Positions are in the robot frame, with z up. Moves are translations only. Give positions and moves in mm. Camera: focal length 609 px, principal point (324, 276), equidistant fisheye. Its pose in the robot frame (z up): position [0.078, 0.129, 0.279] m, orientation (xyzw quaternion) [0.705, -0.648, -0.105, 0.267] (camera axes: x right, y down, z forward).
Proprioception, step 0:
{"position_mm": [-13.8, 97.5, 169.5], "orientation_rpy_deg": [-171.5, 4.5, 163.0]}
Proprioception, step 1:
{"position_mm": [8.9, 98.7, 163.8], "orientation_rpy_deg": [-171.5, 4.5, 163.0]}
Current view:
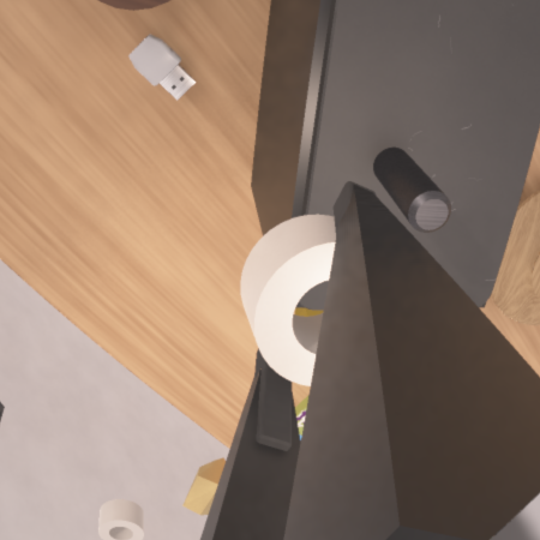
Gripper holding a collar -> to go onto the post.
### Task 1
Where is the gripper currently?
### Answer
[8.9, 98.7, 163.8]
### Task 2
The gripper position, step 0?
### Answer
[-13.8, 97.5, 169.5]
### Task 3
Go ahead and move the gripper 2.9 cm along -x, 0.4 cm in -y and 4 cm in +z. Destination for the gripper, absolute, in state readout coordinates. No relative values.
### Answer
[-20.1, 94.7, 203.8]
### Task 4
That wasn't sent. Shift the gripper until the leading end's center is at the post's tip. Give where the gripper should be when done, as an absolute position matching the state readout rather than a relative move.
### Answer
[22.6, 67.4, 153.0]
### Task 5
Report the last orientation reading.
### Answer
[-171.5, 4.5, 163.0]
